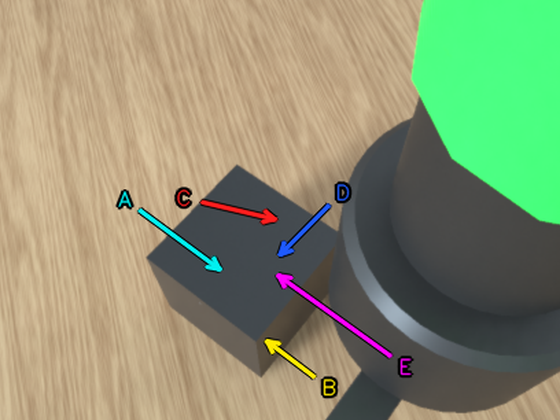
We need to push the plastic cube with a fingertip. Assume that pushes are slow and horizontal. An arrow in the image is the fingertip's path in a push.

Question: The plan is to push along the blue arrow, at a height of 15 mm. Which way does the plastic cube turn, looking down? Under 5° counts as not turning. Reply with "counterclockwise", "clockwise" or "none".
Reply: none
